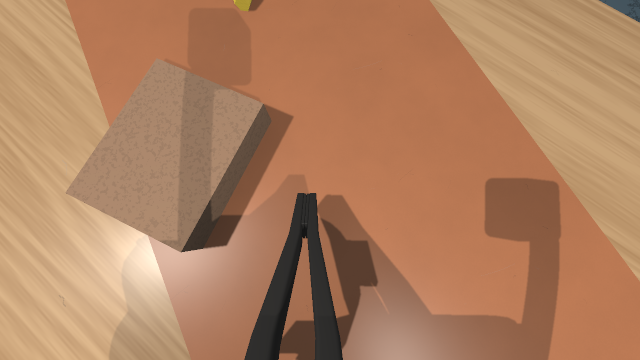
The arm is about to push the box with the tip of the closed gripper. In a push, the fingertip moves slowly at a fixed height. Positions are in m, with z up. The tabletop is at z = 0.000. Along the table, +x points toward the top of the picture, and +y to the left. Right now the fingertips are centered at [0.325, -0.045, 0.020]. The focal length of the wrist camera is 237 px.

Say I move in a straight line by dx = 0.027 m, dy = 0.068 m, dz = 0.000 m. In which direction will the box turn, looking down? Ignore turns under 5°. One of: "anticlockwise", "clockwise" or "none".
none

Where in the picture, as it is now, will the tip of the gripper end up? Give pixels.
[202, 158]

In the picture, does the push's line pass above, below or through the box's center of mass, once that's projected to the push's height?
Through it
